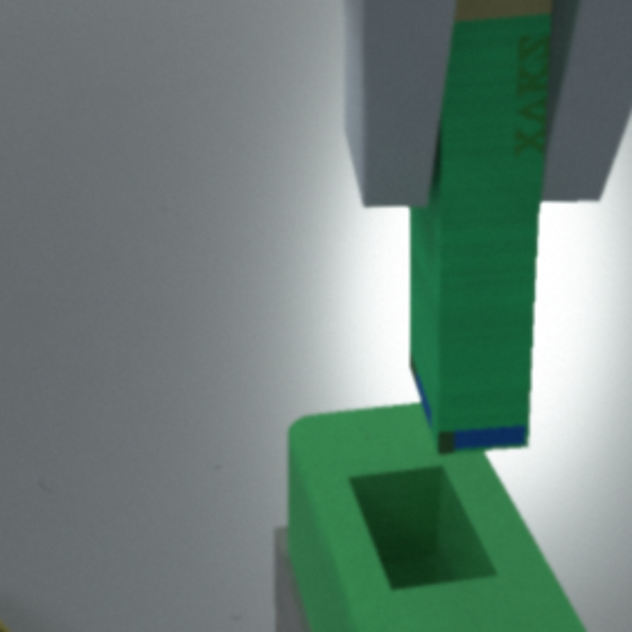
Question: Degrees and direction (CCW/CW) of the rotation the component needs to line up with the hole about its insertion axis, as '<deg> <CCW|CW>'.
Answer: 7 CCW

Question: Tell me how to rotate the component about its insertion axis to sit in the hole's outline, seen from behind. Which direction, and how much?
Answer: Counterclockwise, 7 degrees

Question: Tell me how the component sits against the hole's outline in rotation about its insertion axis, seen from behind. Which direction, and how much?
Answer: Clockwise, 7 degrees

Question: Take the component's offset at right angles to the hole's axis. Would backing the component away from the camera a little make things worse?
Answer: Yes

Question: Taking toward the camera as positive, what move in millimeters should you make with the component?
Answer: 1.9 mm

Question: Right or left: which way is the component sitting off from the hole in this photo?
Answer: right

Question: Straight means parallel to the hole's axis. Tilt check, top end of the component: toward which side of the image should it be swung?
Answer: Right

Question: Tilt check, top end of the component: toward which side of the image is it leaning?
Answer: Left
